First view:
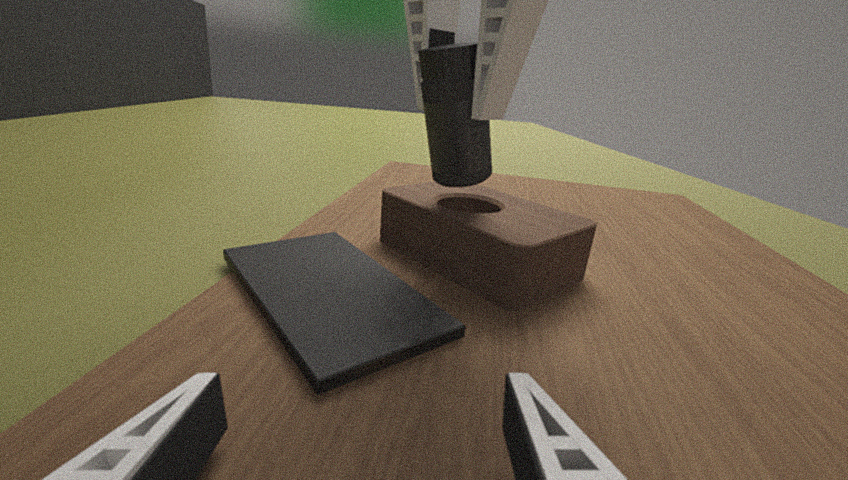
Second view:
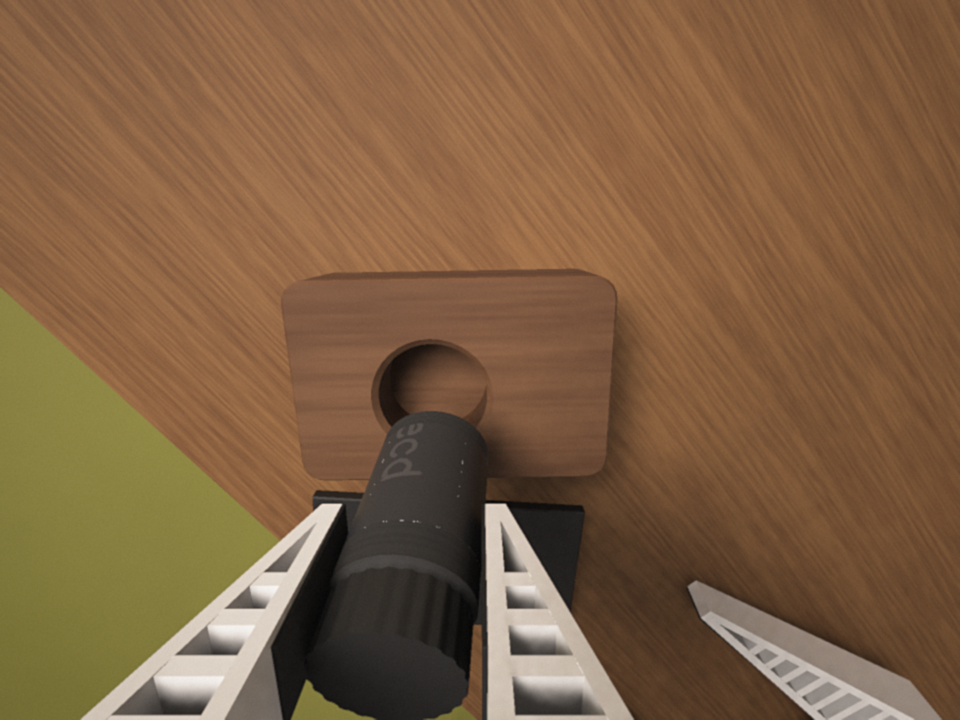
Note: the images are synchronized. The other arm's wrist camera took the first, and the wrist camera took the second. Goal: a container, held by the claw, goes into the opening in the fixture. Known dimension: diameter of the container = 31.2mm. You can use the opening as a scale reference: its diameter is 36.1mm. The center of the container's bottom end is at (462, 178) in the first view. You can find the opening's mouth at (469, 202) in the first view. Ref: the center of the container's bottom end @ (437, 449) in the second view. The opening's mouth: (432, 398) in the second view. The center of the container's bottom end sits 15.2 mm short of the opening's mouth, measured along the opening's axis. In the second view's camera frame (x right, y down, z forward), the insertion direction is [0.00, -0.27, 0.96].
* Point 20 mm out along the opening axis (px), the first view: (473, 166)
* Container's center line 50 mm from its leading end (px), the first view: (453, 76)
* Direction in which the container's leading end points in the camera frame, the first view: [0.13, 0.88, 0.45]
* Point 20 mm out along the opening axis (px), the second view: (425, 423)
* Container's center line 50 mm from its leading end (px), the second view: (401, 610)
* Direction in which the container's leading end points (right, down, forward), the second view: [0.06, -0.48, 0.88]
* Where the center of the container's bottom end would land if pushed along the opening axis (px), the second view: (441, 428)
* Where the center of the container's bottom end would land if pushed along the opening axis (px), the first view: (459, 206)

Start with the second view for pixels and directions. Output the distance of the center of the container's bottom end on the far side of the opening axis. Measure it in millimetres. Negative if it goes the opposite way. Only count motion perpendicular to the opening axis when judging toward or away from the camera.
+9.6

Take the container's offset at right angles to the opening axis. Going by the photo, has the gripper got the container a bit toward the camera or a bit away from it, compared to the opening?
A bit away from the camera, 9.6 mm.

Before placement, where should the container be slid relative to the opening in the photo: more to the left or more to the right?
It should be slid more to the left.

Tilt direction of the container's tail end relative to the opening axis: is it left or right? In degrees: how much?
0°

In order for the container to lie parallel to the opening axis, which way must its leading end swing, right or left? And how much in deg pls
0°

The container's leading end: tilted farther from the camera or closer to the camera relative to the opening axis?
Closer

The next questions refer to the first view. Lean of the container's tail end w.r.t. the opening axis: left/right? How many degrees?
Left, 11°

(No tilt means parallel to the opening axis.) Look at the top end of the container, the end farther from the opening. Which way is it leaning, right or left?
Left
